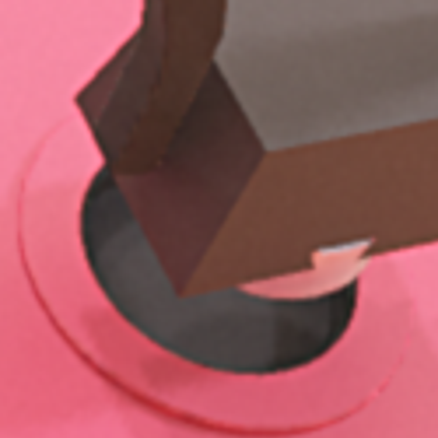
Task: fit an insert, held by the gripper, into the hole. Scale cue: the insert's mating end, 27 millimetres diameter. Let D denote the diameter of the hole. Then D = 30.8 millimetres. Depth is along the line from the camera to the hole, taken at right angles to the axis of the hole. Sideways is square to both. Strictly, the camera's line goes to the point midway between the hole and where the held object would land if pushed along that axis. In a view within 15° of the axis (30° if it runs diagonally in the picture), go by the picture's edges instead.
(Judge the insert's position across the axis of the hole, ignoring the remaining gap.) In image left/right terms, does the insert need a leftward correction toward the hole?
Yes
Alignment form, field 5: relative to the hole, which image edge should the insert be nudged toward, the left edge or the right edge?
Left edge
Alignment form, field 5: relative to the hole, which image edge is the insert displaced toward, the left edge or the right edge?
Right edge
